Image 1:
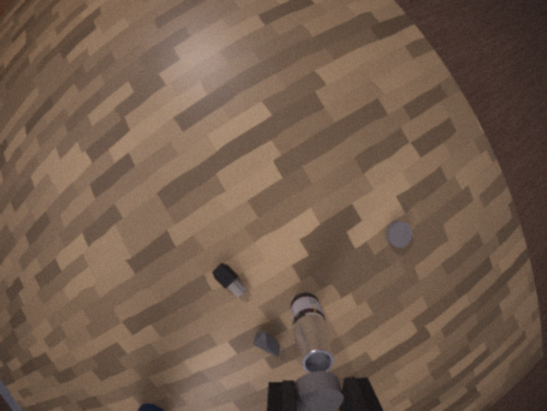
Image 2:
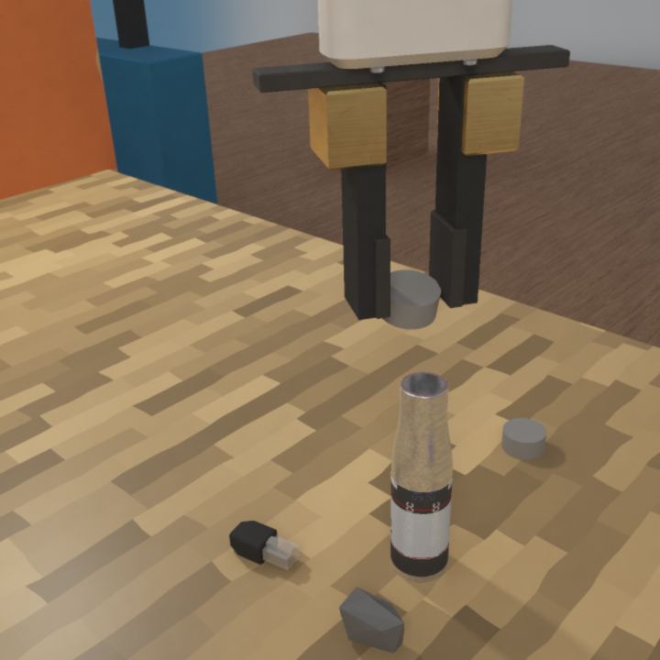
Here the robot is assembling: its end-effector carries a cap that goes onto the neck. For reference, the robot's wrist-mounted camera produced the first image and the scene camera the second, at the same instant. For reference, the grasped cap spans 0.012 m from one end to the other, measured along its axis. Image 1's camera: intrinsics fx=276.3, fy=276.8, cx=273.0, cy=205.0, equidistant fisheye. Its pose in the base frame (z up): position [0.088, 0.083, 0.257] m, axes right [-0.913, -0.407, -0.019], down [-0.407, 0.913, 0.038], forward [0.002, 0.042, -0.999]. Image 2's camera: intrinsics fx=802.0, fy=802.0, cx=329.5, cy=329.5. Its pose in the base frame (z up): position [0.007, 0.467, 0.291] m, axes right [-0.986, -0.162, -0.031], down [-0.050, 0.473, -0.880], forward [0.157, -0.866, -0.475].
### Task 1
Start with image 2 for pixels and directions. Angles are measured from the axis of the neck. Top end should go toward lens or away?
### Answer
away
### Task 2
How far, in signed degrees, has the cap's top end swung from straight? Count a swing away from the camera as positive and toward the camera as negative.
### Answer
-11°
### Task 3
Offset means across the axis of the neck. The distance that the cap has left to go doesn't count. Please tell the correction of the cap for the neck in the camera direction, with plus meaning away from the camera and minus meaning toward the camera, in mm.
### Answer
-5 mm
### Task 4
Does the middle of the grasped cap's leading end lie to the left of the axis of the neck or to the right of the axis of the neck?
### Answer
left
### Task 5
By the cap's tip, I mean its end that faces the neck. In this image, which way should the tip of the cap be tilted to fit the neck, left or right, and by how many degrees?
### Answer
Right, 7 degrees
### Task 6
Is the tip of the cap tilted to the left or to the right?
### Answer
The tip is tilted to the left.
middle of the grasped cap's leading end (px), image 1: [315, 385]
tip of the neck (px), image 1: [318, 363]
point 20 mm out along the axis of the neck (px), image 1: [322, 381]
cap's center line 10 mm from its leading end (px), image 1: [318, 399]
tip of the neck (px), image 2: [424, 383]
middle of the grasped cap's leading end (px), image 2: [406, 310]
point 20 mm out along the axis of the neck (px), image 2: [425, 343]
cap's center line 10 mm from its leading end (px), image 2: [409, 292]
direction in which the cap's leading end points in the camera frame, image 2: [-0.08, 0.76, 0.64]
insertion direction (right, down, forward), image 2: [0.03, 0.88, 0.47]
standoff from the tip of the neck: 33 mm
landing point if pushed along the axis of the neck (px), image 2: [405, 377]
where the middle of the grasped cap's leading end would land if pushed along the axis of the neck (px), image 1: [309, 353]
